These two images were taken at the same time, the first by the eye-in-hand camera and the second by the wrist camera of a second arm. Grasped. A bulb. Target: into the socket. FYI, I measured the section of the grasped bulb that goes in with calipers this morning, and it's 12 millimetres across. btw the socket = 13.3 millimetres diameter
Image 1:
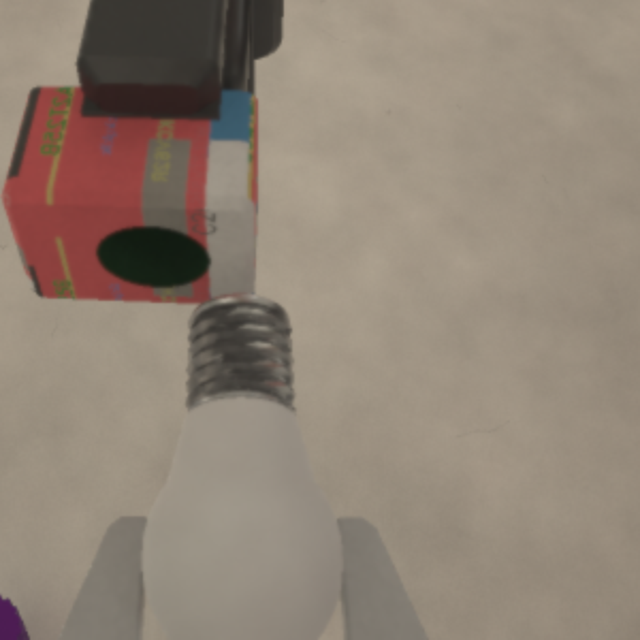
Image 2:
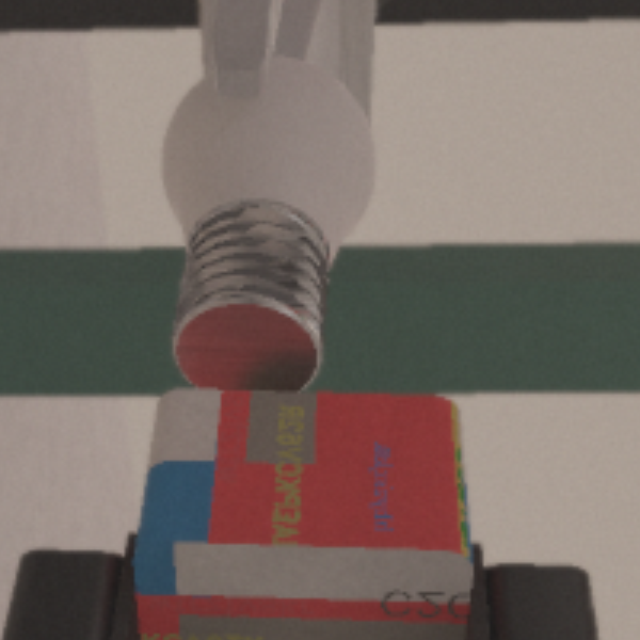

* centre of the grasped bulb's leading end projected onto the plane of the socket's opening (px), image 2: (243, 395)
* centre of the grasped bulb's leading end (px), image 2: (246, 355)
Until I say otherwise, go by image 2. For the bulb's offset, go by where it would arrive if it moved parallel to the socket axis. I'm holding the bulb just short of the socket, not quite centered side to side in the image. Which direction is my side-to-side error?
Leftward.
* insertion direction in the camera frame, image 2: [-0.04, 0.64, -0.77]
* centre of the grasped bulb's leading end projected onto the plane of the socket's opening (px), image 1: (241, 283)
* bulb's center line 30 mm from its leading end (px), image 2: (273, 128)
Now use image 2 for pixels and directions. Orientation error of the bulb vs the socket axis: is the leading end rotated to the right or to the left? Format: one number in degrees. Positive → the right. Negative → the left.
-1.3
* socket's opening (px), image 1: (153, 258)
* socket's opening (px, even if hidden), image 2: (307, 491)
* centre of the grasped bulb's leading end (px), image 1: (239, 318)
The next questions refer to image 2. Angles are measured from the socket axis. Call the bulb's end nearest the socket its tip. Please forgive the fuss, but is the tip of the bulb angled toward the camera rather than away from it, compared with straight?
No
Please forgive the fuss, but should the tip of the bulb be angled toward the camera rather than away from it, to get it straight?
Yes
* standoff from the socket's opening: 4.5 mm
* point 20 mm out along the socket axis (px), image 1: (131, 434)
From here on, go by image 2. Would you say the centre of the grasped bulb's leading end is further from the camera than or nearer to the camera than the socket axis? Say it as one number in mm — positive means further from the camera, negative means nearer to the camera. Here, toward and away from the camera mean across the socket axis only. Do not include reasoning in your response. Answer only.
-9.9
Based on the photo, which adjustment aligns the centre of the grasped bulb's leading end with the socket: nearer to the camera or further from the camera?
further
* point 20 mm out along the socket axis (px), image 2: (312, 327)
